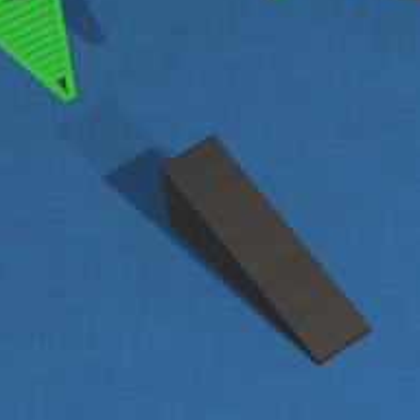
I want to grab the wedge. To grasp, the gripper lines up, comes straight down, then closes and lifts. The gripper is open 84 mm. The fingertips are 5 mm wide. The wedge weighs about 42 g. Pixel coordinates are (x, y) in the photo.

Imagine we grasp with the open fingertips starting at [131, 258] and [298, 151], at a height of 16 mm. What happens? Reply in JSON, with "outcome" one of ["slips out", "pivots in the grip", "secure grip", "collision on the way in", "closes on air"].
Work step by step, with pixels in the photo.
Way in: clear.
The fingers overlap it by 14 mm from their tips.
Width at the pads: 25 mm
Once gripped, the pads press on it head-on.
Weight: about 42 g
Center of mass: [245, 237], 18 mm horizontally from the middle of where it's gripped
The pads can hold that.
Answer: {"outcome": "secure grip"}
